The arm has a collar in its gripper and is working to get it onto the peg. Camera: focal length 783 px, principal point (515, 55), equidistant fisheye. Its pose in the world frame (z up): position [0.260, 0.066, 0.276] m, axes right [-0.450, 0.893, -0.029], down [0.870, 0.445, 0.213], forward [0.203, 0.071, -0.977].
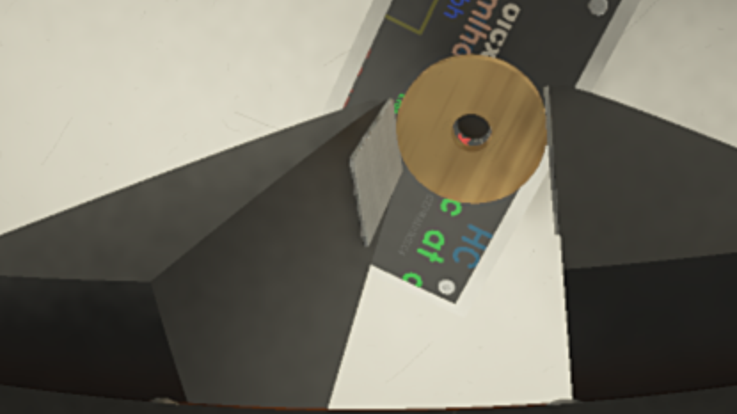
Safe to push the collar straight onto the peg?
Yes. It's lined up and straight, so slide it straight on.
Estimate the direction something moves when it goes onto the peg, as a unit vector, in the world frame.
[0.00, 0.00, -1.00]
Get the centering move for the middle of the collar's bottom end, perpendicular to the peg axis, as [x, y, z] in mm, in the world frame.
[0.1, 0.1, 0.0]
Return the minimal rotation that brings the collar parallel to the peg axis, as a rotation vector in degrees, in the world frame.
[0, 0, 0]
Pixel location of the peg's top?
(474, 123)
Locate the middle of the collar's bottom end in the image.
(472, 127)
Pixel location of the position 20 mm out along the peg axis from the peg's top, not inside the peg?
(466, 152)
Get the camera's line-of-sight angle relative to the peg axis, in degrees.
18 degrees
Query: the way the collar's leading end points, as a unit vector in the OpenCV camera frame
[0.02, -0.21, 0.98]
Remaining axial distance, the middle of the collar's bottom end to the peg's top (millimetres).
3.1 mm
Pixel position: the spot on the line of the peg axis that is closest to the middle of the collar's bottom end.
(472, 127)
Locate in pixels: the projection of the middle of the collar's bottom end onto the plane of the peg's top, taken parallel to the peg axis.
(473, 122)
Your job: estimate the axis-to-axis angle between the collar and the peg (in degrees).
0 degrees
